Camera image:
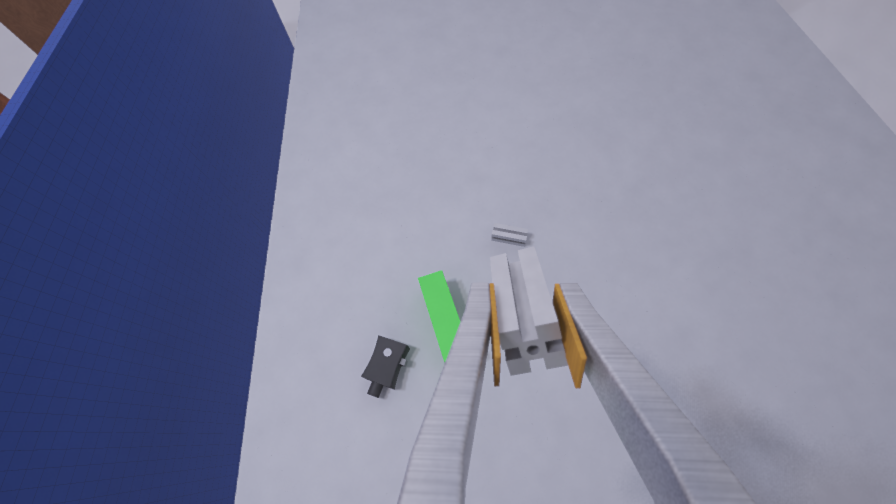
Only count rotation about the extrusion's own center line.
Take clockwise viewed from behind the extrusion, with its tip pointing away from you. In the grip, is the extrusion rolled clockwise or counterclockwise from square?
Counterclockwise
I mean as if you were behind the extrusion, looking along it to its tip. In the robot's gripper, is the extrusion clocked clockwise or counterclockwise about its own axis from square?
Counterclockwise
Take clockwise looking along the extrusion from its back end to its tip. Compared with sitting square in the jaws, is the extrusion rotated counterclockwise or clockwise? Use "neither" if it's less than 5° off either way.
Counterclockwise
